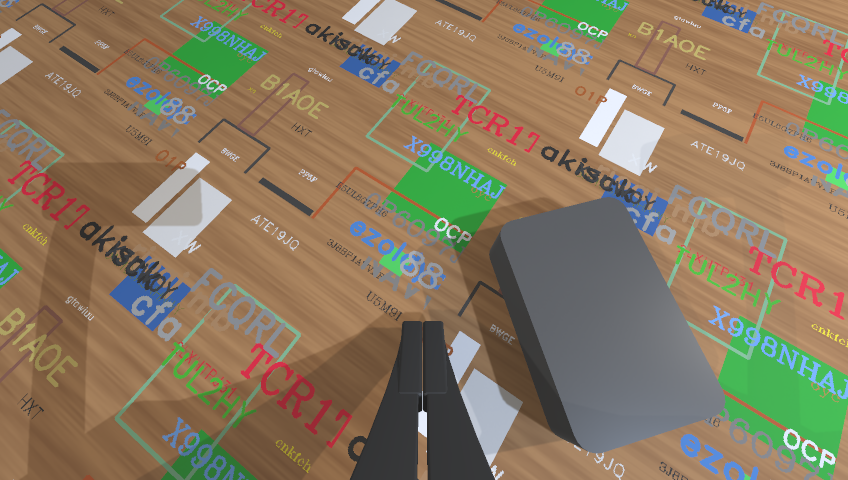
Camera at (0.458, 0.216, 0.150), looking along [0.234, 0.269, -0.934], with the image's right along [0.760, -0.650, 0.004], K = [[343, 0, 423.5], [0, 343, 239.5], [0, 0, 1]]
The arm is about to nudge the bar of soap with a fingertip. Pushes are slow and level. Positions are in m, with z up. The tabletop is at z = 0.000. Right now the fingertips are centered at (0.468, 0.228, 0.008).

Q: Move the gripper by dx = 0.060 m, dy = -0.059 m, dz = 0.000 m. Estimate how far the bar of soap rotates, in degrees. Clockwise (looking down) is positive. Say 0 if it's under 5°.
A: -39
